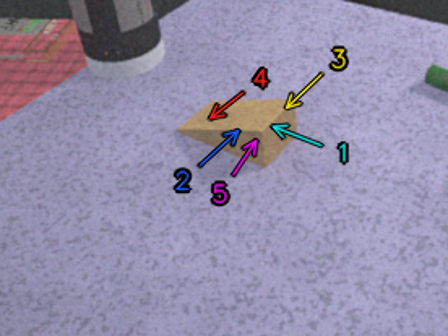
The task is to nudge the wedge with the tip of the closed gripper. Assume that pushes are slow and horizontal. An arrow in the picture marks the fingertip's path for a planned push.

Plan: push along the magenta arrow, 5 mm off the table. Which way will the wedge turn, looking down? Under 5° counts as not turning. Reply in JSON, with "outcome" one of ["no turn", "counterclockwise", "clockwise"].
{"outcome": "counterclockwise"}
